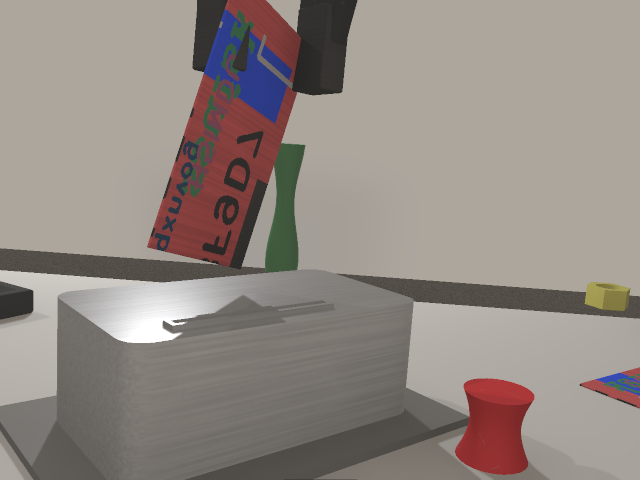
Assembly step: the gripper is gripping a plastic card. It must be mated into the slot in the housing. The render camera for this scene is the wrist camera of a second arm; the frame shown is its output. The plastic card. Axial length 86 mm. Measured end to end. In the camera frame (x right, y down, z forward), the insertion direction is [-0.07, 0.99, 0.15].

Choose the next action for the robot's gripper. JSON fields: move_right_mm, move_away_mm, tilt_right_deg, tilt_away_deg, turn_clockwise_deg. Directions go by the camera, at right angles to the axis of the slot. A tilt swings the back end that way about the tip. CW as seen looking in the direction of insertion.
{"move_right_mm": 18.6, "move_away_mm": -14.5, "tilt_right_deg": -15, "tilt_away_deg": -9, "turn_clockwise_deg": 26}
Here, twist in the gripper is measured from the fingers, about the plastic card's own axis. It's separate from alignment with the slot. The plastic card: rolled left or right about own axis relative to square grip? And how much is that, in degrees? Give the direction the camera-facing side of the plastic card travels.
Right, 26°
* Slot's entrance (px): (255, 310)
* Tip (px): (198, 259)
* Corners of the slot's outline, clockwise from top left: (170, 320), (321, 300), (327, 302), (175, 323)
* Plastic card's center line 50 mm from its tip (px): (245, 115)
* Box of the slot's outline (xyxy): [170, 300, 327, 323]
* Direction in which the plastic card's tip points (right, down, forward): [-0.30, 0.95, -0.05]
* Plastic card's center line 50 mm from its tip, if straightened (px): (205, 104)
